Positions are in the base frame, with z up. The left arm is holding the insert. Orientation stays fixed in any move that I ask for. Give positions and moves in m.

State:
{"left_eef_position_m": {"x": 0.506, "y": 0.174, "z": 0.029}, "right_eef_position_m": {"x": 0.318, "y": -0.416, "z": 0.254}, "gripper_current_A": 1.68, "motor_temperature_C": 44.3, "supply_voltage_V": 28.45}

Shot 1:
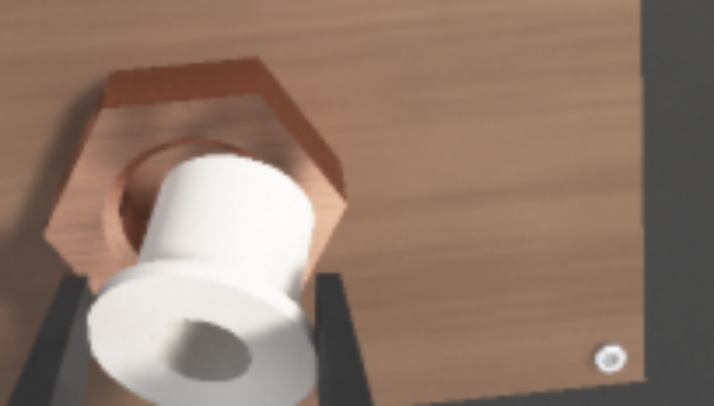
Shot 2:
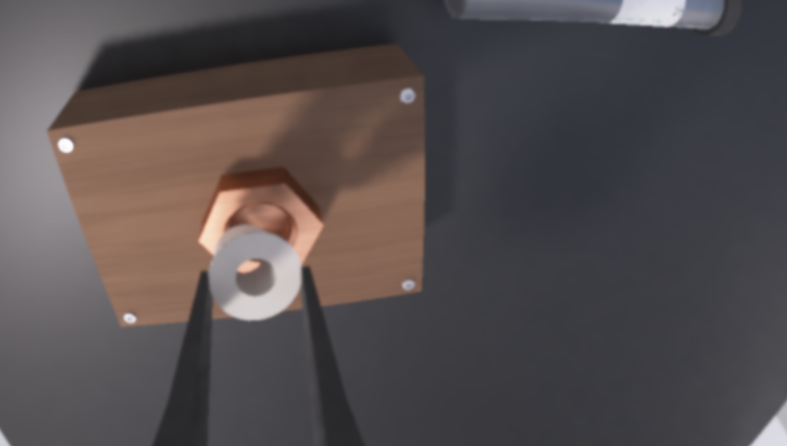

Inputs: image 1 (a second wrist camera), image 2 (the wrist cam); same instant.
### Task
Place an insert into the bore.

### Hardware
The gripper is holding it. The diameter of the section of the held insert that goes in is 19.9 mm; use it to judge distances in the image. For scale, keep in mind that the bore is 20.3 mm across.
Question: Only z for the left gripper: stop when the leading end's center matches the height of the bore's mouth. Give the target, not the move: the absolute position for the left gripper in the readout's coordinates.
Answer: {"x": 0.506, "y": 0.174, "z": 0.024}
